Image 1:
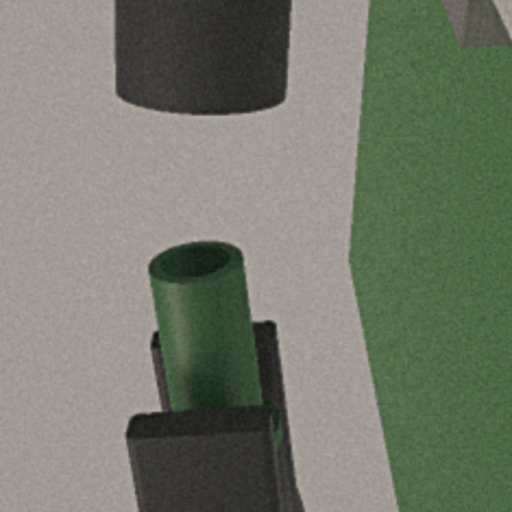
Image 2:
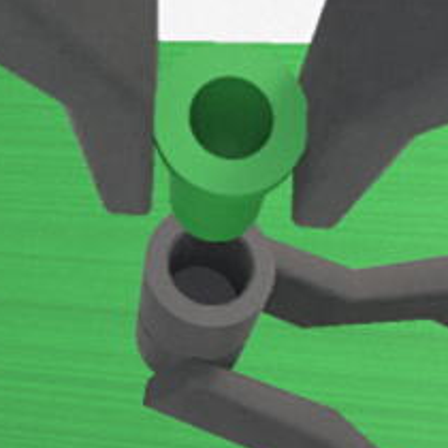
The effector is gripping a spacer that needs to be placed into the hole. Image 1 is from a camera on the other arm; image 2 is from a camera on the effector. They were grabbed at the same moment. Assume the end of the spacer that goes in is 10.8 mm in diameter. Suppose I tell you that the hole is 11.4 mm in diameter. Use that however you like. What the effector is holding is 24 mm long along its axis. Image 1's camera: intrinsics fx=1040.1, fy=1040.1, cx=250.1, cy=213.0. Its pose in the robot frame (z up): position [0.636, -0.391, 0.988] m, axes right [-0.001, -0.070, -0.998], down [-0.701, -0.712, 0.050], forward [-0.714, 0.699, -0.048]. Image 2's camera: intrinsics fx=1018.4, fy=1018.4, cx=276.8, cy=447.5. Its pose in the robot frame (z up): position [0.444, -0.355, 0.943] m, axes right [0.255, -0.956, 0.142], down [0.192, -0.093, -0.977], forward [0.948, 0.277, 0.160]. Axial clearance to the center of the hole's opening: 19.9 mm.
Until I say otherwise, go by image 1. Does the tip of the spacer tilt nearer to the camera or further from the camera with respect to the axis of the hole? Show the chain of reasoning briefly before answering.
Tip at [195, 261]
10 mm back along its center line: [207, 338]
If it were straight, that would be at [193, 340]
The difference has a component of 1.4 px further from the camera
At about 4.05 px/mm, that's 1.4 / 4.05 = 0.3 mm
Its tail end leans asin(0.3 / 10) = 2° that way, so its tip points nearer to the camera
=> Nearer
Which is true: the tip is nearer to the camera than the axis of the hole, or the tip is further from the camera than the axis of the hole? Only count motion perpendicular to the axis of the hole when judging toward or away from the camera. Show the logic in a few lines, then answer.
Image 1: tip at [195, 261], hole at [201, 92]
Image 2: tip at [215, 195], hole at [210, 264]
Let g be the gap along the axis, d the offset away from image 1's camera, and s the offset to the right in image 1
s ≈ -0.1 mm
In image 1 it looks 18.9 mm out along the axis: 0.97 g - 0.25 d = 18.9
In image 2 it looks -1.7 mm across the axis (right is positive): -0.99 d + 0.14 s = -1.7
Solving: g = 19.9 mm, d = 1.7 mm
=> Further
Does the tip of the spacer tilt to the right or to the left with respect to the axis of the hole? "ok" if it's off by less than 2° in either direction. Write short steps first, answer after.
Tip at [195, 261]
10 mm back along its center line: [207, 338]
If it were straight, that would be at [193, 340]
The difference has a component of 13.6 px to the right
At about 8.62 px/mm, that's 13.6 / 8.62 = 1.6 mm
Its tail end leans asin(1.6 / 10) = 9° that way, so its tip points to the left
=> Left
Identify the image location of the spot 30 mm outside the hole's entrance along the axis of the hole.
[194, 347]
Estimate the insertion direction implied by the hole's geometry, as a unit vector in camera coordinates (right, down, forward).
[0.04, -0.93, -0.36]
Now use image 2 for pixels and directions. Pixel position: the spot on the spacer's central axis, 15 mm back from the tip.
[224, 151]
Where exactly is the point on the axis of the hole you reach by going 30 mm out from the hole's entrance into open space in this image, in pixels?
[241, 157]
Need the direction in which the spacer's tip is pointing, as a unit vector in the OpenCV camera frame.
[-0.12, 0.06, 0.99]
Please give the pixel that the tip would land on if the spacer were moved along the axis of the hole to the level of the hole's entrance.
[198, 261]
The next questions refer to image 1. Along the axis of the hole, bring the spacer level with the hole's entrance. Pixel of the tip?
[199, 88]
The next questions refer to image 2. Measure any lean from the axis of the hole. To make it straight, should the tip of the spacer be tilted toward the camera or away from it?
The tip should be tilted 9° toward the camera.
